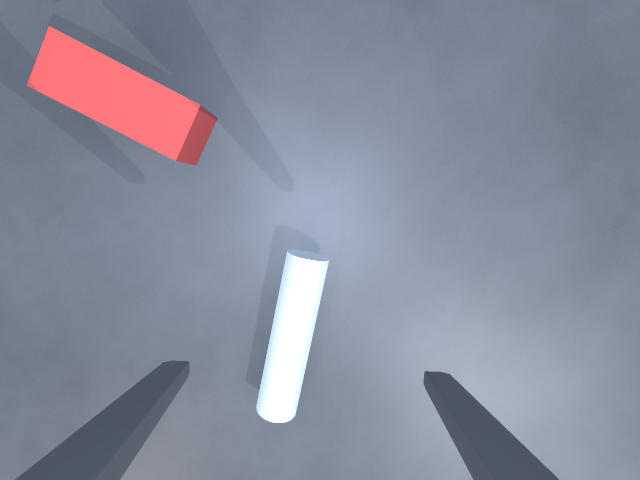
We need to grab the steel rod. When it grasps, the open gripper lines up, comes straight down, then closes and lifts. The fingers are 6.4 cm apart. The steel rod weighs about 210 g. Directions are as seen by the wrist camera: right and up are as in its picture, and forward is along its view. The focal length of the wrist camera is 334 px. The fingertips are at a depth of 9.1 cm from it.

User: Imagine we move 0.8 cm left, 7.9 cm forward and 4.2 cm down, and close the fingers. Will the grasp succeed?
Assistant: Yes.
